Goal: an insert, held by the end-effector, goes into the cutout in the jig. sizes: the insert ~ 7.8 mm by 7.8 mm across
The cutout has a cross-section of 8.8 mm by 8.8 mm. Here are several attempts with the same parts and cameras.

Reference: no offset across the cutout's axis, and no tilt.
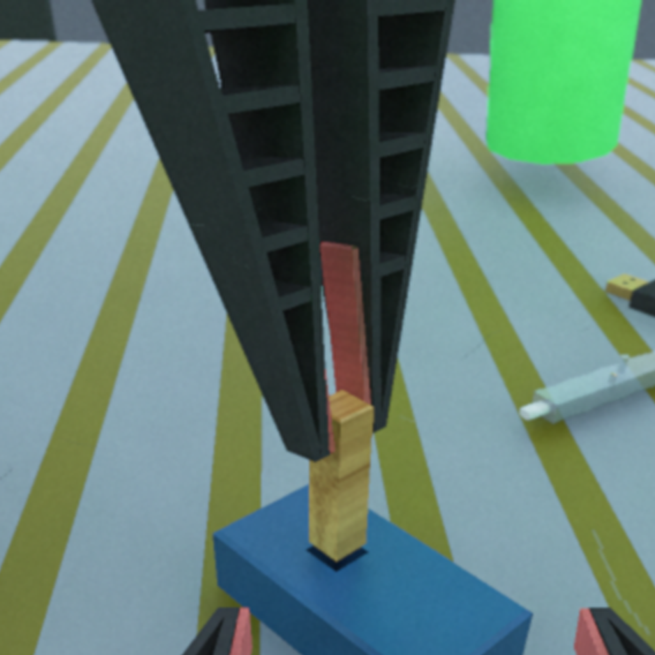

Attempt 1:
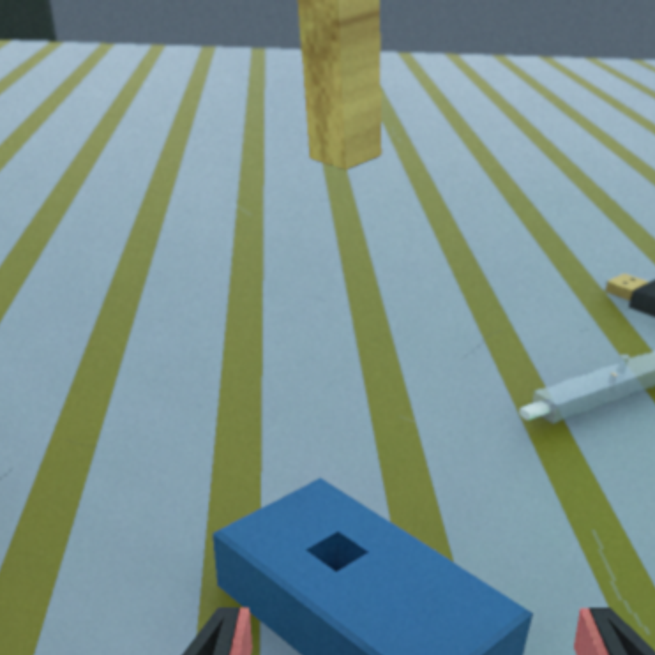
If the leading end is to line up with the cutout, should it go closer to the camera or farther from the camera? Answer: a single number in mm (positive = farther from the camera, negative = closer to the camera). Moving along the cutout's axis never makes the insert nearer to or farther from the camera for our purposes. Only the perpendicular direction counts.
-11

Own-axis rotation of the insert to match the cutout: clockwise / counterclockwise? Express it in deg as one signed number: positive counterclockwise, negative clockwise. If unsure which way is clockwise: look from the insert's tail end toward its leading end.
-1.6

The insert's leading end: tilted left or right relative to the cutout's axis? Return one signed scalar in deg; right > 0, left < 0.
4.3

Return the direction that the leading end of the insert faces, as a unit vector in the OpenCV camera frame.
[0.04, 0.73, 0.68]

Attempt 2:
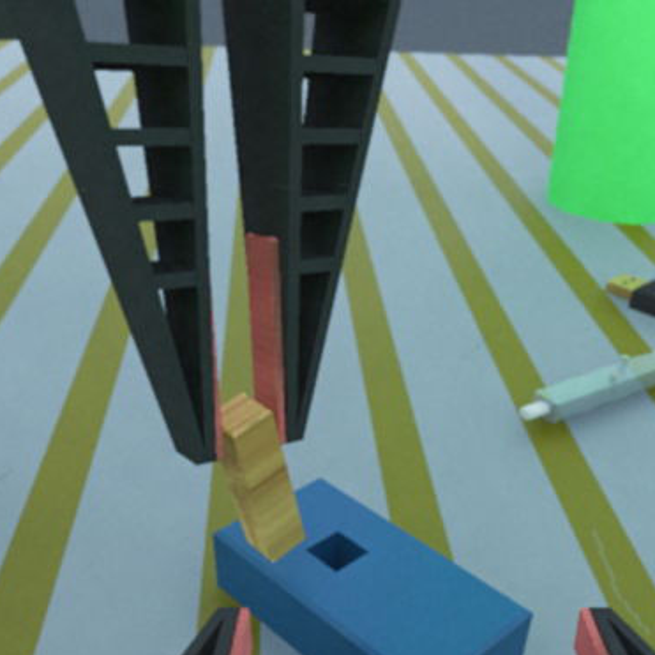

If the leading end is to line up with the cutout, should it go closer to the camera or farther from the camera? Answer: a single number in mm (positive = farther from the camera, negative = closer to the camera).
4

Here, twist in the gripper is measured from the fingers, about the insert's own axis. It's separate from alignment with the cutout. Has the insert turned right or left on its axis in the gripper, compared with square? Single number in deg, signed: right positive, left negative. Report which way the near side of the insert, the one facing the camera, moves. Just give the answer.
6.8

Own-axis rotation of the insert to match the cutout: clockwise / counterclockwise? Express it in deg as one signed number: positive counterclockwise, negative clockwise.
2.3

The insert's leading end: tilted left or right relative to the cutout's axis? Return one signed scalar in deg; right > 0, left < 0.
9.9

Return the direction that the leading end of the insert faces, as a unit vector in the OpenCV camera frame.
[0.13, 0.66, 0.74]

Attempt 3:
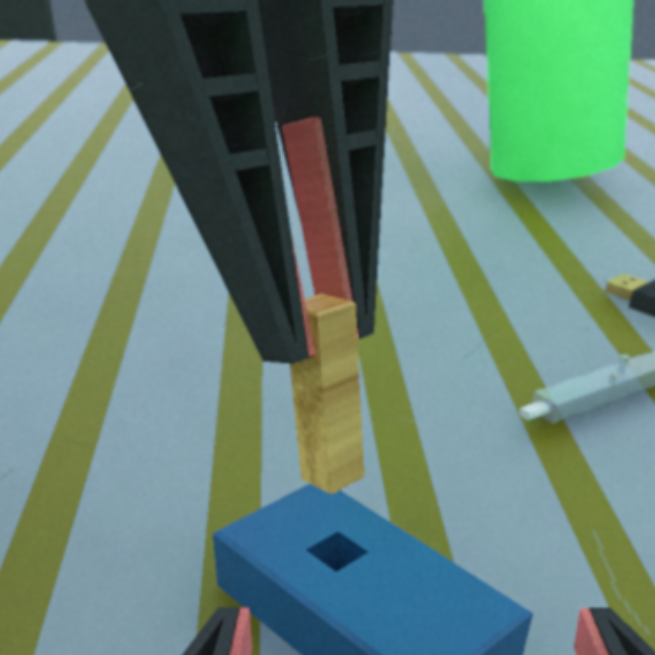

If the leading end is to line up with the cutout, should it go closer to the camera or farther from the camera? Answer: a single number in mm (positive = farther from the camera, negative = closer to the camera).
6

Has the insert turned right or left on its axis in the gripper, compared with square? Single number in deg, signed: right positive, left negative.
0.0

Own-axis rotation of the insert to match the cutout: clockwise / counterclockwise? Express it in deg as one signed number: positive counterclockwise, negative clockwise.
0.5

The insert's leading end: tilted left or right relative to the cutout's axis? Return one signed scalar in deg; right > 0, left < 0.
5.1

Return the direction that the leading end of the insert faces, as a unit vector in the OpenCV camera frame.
[0.05, 0.85, 0.53]

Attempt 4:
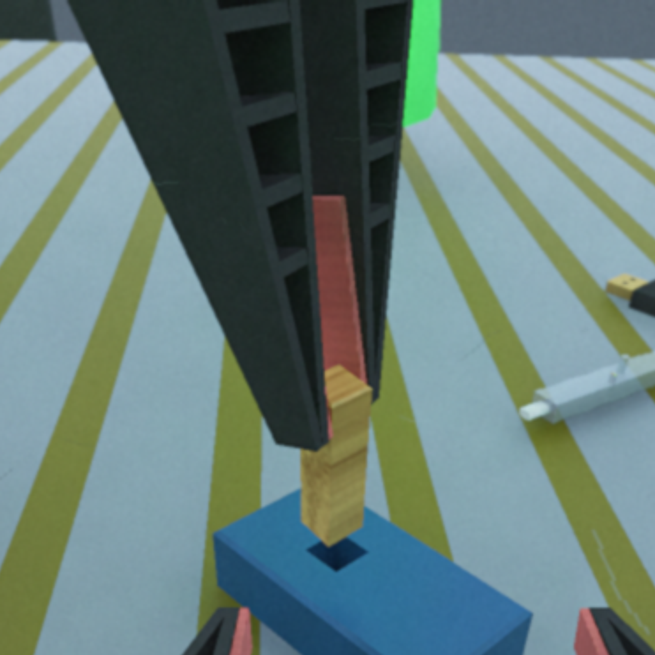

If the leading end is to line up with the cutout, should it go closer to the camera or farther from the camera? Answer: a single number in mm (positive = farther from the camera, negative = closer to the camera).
8

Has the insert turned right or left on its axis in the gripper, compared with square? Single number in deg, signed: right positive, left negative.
-19.5

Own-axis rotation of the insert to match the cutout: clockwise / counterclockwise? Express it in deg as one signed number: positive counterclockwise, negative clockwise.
4.1

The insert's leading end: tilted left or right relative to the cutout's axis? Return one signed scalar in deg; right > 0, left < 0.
-0.2

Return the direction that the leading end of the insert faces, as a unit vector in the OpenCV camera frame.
[-0.04, 0.69, 0.73]

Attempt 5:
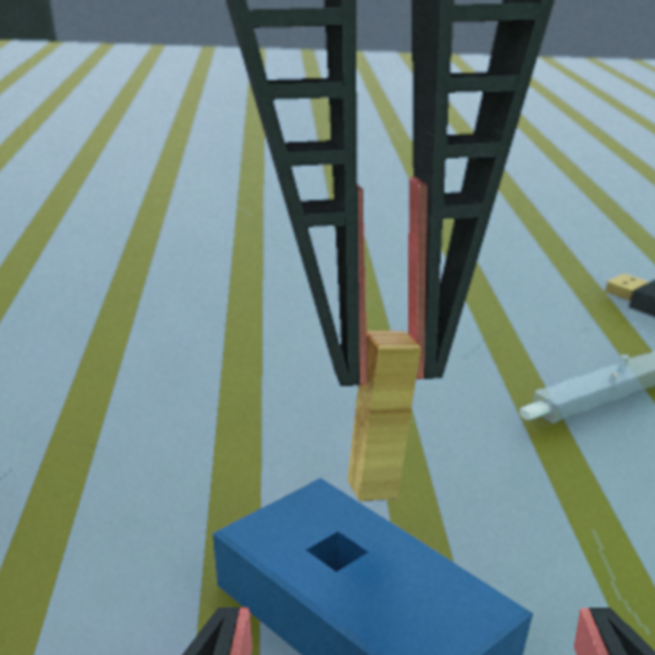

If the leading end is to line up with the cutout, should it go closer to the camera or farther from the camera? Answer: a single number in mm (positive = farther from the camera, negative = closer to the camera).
-7

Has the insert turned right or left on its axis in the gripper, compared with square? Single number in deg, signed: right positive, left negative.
7.8

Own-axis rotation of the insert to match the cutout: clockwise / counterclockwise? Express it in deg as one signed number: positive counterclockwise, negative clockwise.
27.3

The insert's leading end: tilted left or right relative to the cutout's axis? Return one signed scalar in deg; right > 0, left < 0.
-3.8

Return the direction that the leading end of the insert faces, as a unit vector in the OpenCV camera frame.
[-0.11, 0.83, 0.54]

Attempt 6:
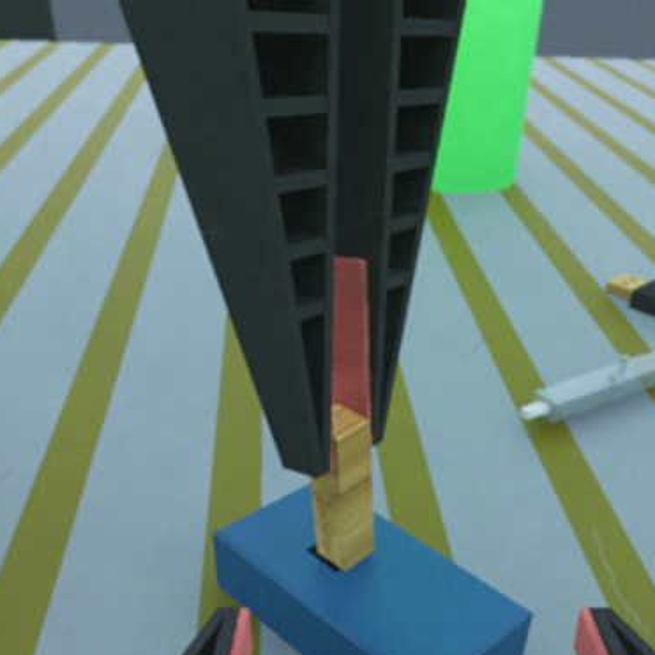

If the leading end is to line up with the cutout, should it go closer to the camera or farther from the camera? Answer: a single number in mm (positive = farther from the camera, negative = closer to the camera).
1

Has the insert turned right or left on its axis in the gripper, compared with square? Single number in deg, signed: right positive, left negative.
-7.5

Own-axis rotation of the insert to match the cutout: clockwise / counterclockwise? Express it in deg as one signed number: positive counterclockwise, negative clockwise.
-0.5

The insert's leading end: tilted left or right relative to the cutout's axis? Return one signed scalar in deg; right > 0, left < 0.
4.3

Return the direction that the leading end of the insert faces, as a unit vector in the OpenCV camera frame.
[0.04, 0.74, 0.67]

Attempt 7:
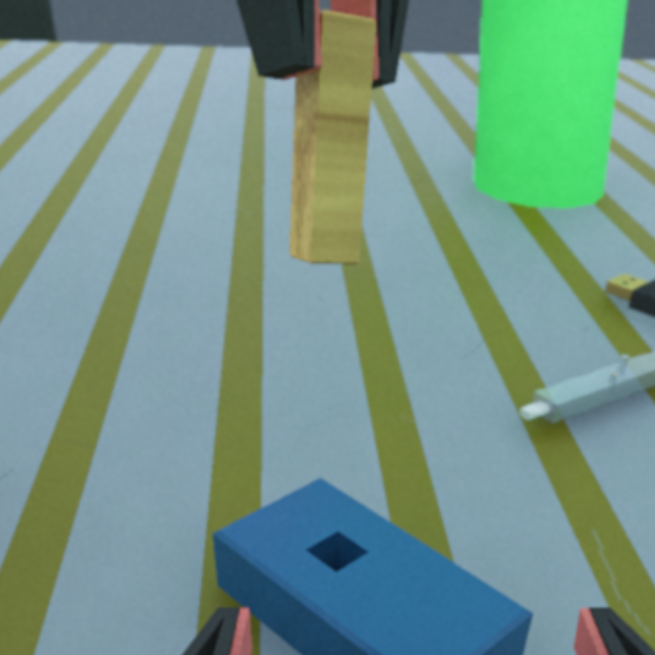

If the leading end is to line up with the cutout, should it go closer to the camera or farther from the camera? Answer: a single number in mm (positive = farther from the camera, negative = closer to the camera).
2

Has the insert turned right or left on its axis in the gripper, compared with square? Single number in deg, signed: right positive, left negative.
-17.2

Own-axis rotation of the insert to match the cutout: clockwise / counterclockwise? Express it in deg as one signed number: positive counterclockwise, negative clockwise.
17.2

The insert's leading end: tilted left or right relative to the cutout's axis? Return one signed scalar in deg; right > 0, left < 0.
-2.2

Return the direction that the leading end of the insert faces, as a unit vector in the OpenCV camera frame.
[-0.07, 0.91, 0.41]
